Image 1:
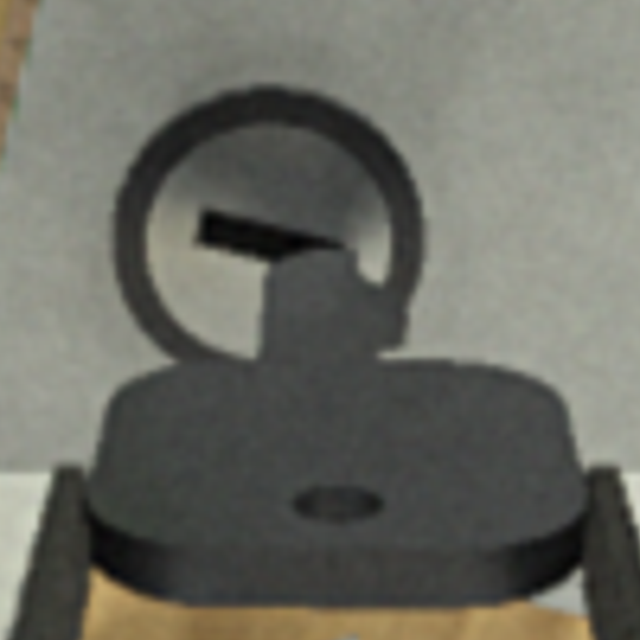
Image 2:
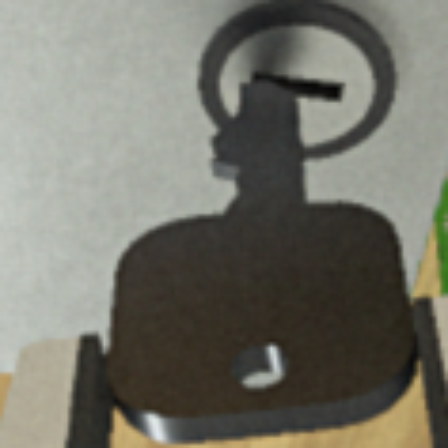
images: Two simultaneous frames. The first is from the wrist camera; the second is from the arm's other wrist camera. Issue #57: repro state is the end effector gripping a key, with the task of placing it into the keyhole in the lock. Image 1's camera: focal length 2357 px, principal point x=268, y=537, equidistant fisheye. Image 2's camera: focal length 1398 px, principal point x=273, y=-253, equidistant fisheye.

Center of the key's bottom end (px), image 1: x=336, y=264
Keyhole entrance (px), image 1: x=268, y=243
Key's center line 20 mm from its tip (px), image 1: x=336, y=394
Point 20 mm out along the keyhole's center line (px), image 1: x=282, y=356
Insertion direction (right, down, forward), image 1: [-0.03, -0.40, 0.92]
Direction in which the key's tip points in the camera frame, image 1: [0.03, -0.43, 0.90]
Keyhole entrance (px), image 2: x=297, y=87
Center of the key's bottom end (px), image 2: x=253, y=89
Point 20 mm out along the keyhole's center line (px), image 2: x=293, y=234
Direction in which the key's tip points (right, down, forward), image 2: [-0.03, -0.36, 0.93]
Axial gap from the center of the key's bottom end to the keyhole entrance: 1.2 mm
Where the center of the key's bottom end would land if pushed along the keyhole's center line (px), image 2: x=254, y=82
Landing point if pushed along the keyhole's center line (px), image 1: x=335, y=259

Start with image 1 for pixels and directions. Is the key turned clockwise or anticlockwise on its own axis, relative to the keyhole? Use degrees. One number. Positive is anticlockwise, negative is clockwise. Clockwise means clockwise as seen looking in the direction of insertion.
16

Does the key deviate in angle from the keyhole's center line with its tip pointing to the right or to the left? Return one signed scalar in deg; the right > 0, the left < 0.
4

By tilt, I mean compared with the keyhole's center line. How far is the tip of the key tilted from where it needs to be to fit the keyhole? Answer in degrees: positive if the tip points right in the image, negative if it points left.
+4°

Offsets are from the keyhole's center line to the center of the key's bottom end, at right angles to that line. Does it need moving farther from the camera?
No.

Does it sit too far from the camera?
Yes.

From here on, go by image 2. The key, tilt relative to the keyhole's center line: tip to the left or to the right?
Left

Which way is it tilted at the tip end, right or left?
left
